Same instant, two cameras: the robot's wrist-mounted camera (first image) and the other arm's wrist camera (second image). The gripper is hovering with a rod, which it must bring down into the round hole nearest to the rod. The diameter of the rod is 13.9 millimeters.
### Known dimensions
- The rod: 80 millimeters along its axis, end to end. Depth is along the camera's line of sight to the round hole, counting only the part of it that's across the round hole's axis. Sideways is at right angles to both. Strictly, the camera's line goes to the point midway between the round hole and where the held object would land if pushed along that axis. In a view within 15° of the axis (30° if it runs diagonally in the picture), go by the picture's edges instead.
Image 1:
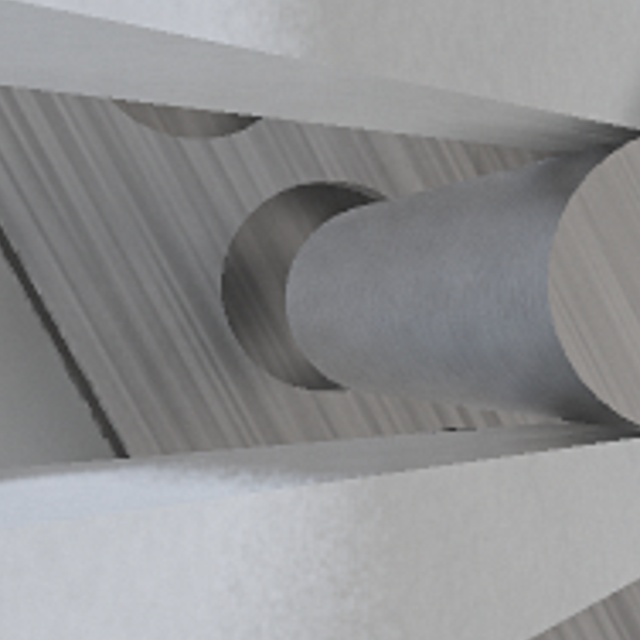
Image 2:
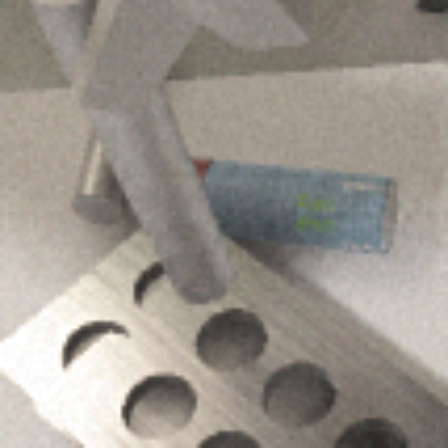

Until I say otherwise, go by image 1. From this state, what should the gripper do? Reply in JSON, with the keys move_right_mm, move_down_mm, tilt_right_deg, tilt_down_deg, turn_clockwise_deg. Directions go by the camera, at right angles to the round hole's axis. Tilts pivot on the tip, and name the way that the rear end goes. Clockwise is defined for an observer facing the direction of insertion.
{"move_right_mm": 0.1, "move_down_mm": -1.2, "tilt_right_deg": 0, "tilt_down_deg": 0, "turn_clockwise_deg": 0}
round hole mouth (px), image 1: (331, 286)
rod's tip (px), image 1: (383, 299)
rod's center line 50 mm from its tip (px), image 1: (543, 290)
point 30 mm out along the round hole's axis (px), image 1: (399, 282)
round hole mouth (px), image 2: (231, 339)
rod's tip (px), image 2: (204, 277)
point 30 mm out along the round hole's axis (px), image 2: (197, 266)
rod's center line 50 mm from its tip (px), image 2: (130, 114)
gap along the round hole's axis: 24.2 mm
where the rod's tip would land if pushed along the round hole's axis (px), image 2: (230, 335)
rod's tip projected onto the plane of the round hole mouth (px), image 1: (329, 300)
